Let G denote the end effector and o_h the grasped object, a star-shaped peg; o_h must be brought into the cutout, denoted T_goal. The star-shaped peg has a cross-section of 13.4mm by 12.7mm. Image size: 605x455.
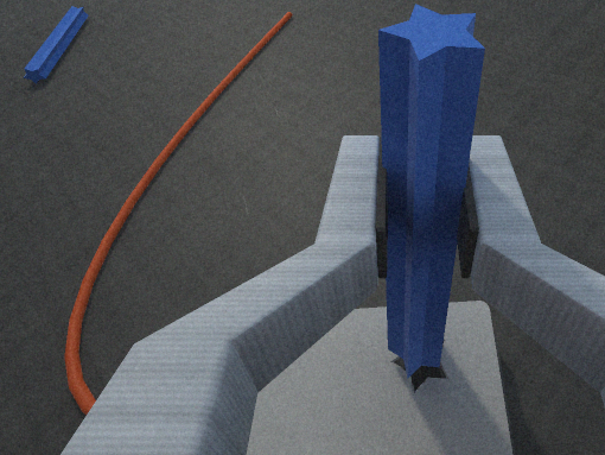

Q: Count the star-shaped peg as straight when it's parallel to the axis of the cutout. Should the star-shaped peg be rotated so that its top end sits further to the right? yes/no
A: no
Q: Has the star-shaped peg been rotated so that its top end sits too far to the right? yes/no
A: yes
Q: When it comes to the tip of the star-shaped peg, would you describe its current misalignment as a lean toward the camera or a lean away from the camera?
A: Away
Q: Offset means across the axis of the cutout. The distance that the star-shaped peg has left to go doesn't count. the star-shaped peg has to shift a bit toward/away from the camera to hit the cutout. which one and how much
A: toward, 2 mm
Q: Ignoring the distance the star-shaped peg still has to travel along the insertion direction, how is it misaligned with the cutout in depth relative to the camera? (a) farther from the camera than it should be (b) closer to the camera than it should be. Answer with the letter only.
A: a
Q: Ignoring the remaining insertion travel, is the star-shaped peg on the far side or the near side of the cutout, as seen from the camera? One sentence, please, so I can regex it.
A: It is on the far side.
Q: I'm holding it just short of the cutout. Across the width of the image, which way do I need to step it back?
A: To the right.
